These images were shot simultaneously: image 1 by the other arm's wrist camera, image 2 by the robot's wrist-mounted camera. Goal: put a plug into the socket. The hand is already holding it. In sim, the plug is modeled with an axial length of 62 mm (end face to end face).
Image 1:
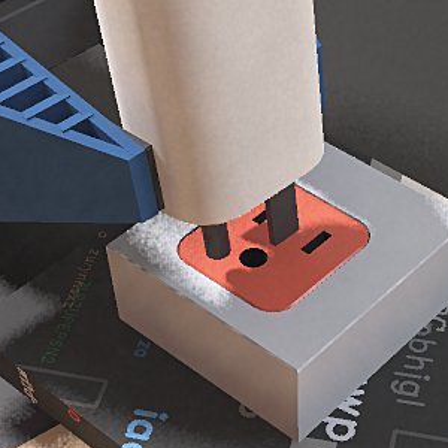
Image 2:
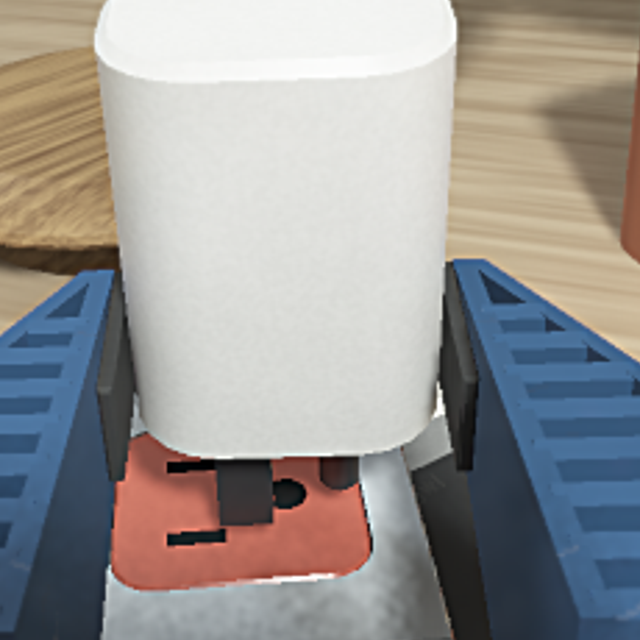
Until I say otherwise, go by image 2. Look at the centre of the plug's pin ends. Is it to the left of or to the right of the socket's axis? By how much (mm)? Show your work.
Leading end at (290,479), socket at (237,497)
Gap along the axis ≈ 4.1 mm
Pushed straight in, it lands at (290,506)
Its miss has a component of 53.1 px to the right
Scale that way ≈ 8.17 px/mm
Offset = 53.1 / 8.17 = 6.5 mm
So: right, 6.5 mm
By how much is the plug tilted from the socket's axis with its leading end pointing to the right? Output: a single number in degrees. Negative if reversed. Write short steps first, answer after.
Leading end at (290,479)
50 mm back along its center line: (277,119)
If it were straight, that would be at (277,96)
The difference has a component of 1.8 px to the left
At about 9.94 px/mm, that's 1.8 / 9.94 = 0.2 mm
Its top leans asin(0.2 / 50) = 0° that way
So: 0
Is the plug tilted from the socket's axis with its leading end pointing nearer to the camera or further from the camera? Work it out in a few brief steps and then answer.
Leading end at (290,479)
50 mm back along its center line: (277,119)
If it were straight, that would be at (277,96)
The difference has a component of 20.6 px nearer to the camera
At about 3.97 px/mm, that's 20.6 / 3.97 = 5.2 mm
Its top leans asin(5.2 / 50) = 6° that way, so its leading end points further from the camera
So: further
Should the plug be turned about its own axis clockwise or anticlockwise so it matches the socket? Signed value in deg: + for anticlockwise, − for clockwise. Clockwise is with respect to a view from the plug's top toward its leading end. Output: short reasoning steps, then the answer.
Across its leading end, its midline runs from (222,481) to (358,477)
Matched to the socket, that would run from (222,484) to (357,474)
So it's rolled about 4° clockwise
So: 4
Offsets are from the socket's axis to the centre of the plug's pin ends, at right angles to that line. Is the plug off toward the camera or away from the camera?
toward the camera
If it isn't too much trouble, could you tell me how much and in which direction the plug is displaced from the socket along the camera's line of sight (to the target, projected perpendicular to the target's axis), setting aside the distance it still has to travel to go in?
2.0 mm toward the camera
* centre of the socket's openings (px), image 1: (274,241)
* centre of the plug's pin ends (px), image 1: (241,237)
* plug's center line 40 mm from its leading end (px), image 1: (212,43)
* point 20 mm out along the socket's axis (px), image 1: (271,158)
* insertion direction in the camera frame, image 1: [0.01, 0.62, 0.78]
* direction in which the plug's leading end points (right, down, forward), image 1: [0.08, 0.68, 0.73]
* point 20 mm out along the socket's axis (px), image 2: (229,362)
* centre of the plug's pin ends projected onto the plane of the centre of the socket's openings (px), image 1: (242,253)
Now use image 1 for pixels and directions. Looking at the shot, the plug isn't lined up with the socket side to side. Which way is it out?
Left
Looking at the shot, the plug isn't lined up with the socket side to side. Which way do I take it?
Right
